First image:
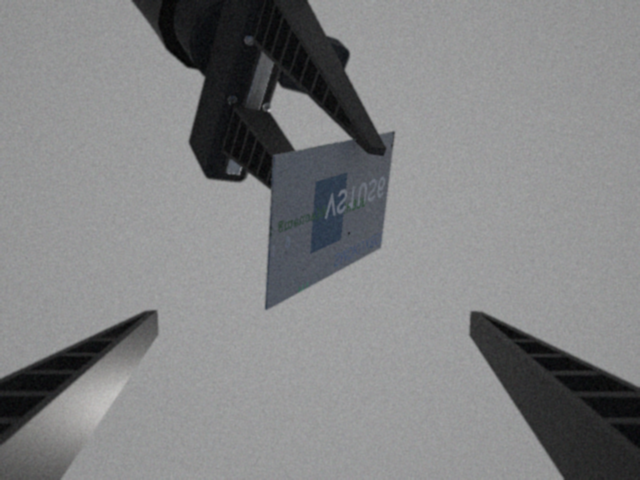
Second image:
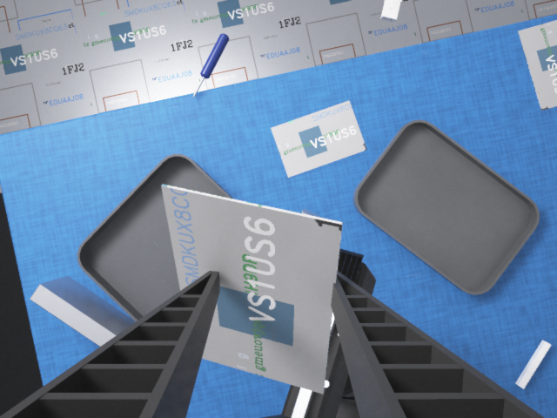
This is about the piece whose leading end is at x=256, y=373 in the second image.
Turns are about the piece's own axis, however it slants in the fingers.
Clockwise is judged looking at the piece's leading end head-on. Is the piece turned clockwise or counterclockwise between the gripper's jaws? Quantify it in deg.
18° counterclockwise
